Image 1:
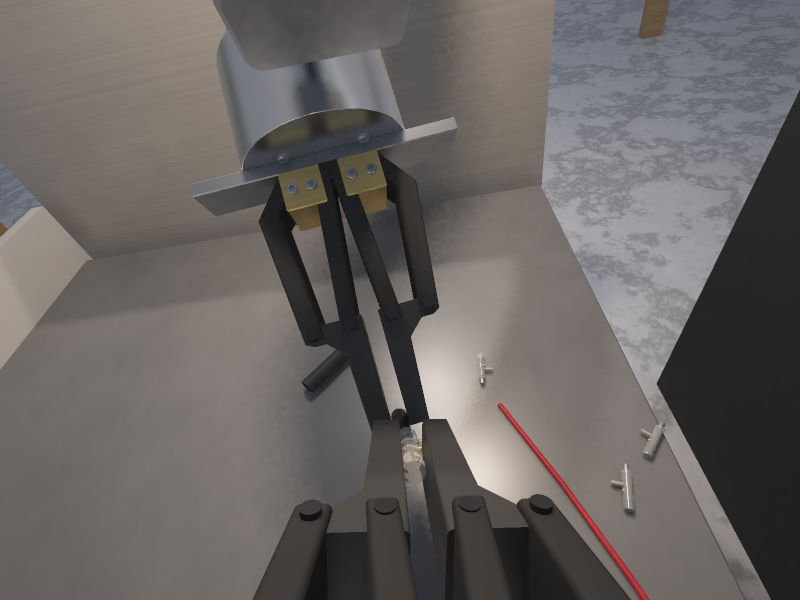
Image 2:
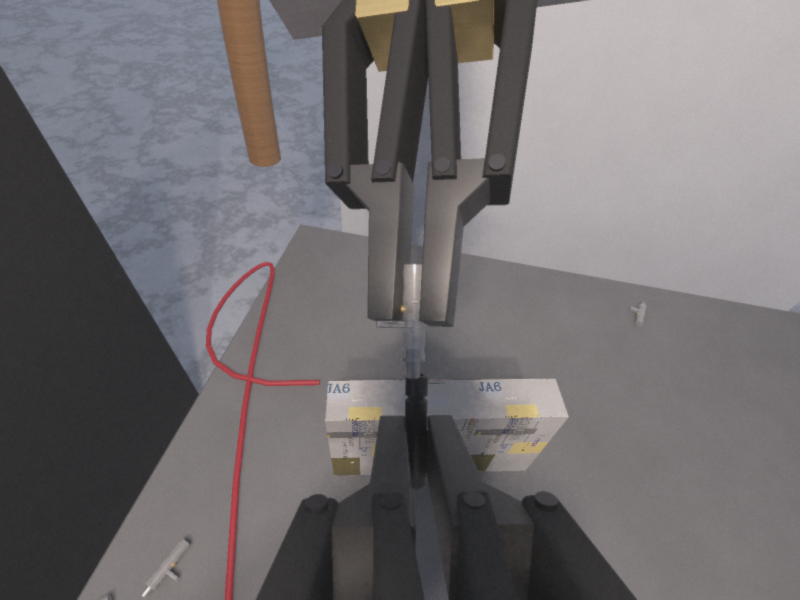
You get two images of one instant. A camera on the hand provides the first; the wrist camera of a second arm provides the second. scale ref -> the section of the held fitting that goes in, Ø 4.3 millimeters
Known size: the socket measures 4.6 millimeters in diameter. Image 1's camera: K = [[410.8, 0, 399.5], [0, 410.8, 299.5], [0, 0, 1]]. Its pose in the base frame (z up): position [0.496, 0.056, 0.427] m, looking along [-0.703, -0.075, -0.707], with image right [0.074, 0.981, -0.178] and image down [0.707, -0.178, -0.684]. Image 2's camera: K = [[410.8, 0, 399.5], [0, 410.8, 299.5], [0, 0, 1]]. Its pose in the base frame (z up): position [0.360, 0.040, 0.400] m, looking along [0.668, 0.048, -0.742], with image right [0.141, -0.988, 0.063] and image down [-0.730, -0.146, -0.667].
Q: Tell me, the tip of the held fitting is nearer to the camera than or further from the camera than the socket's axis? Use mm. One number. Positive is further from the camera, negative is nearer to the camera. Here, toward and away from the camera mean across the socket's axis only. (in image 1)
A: -4
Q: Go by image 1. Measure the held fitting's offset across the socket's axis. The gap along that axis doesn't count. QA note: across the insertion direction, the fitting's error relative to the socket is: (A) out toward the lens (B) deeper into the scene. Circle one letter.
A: A
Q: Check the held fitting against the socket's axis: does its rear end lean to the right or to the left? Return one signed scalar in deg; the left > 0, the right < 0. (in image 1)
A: 0.0
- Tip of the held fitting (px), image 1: (405, 432)
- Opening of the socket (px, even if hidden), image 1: (404, 443)
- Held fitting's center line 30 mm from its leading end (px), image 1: (412, 466)
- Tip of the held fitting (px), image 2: (412, 377)
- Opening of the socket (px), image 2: (416, 374)
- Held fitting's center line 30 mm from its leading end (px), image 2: (414, 278)
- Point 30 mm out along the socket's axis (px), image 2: (418, 279)
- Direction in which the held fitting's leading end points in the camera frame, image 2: [-0.02, 1.00, 0.04]
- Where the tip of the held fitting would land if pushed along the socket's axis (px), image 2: (412, 377)
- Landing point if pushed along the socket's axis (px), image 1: (405, 432)
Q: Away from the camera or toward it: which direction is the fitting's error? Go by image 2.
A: Toward the camera.
